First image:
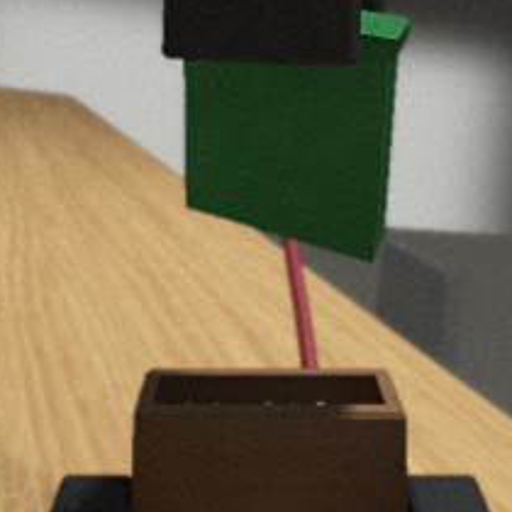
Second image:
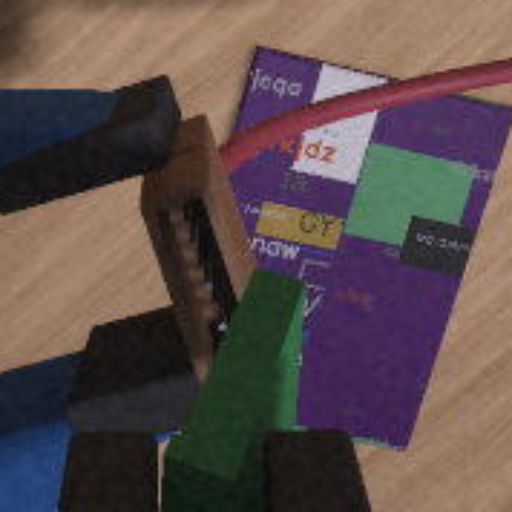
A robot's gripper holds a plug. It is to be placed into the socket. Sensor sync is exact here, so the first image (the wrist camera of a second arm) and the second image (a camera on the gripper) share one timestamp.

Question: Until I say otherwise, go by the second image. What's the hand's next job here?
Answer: Tilt the plug's tail end 21.6° right and 6.0° towards the camera, pivoting on its leading end. Roll it 23.6° counterclockwise, as seen from its tail end. Shift the plug 6.1 mm left. Then push it straight in.
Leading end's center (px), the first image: (282, 222)
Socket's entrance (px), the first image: (268, 388)
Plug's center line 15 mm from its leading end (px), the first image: (286, 92)
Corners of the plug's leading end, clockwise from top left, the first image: (206, 184), (385, 234), (372, 266), (184, 209)
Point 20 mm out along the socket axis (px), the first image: (267, 170)
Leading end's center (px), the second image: (274, 365)
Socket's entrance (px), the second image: (208, 293)
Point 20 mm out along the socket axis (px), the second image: (215, 412)
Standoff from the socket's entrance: 13.7 mm
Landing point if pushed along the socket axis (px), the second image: (262, 290)
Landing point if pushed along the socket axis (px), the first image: (283, 360)
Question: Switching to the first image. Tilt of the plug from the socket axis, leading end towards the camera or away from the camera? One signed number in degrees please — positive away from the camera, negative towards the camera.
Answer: 22.3
